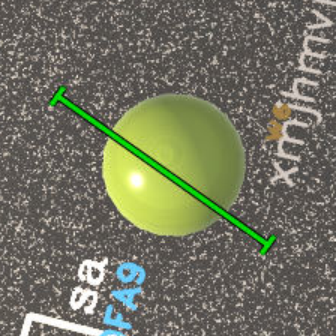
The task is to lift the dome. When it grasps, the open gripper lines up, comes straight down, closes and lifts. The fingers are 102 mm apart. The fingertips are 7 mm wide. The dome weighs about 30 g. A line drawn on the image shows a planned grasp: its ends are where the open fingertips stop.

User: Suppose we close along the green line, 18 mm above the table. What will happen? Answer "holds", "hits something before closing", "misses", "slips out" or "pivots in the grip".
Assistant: slips out
